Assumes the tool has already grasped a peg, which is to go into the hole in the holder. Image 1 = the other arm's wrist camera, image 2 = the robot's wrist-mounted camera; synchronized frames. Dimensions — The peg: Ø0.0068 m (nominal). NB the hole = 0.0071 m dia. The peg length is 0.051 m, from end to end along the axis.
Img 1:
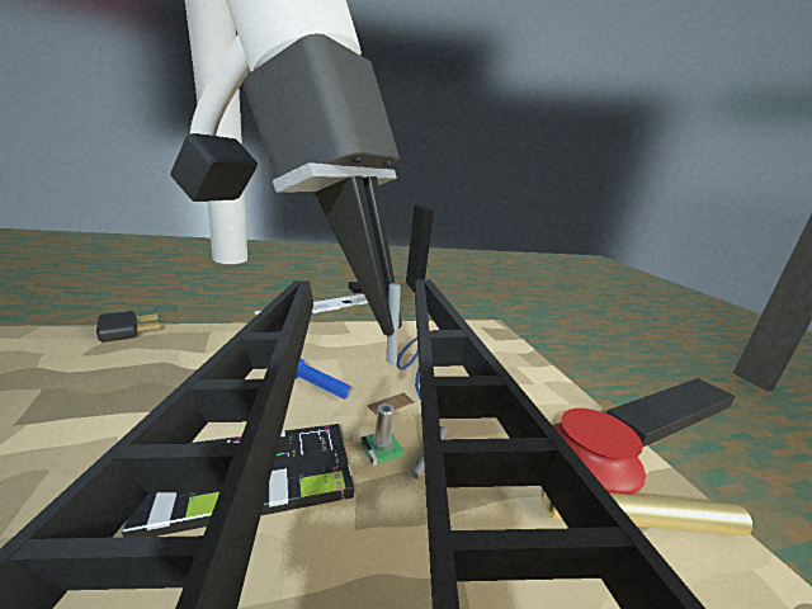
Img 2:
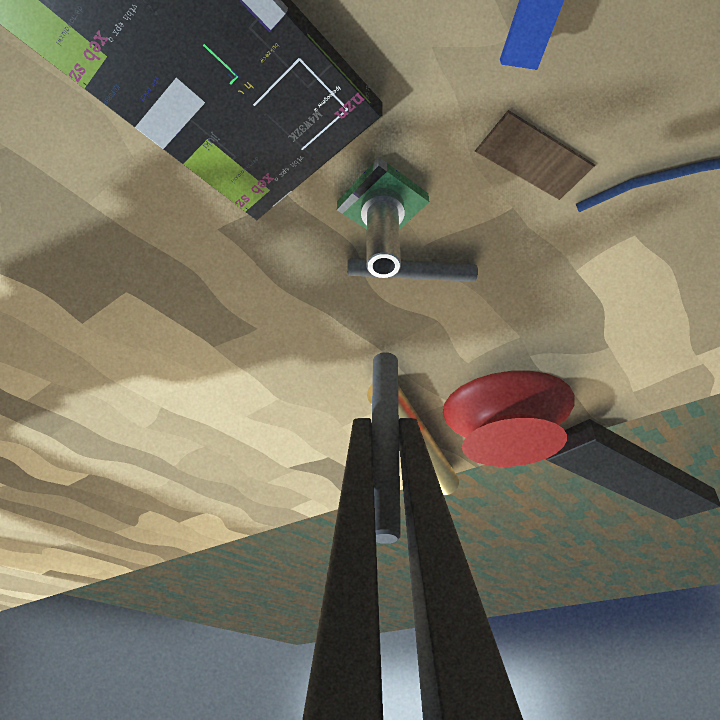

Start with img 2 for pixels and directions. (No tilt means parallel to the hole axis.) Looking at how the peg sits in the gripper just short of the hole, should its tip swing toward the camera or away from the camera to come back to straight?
Its tip should swing 3° toward the camera.
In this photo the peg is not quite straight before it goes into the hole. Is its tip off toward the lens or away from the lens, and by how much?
Away from the lens, 3°
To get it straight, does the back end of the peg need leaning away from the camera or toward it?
Away from the camera
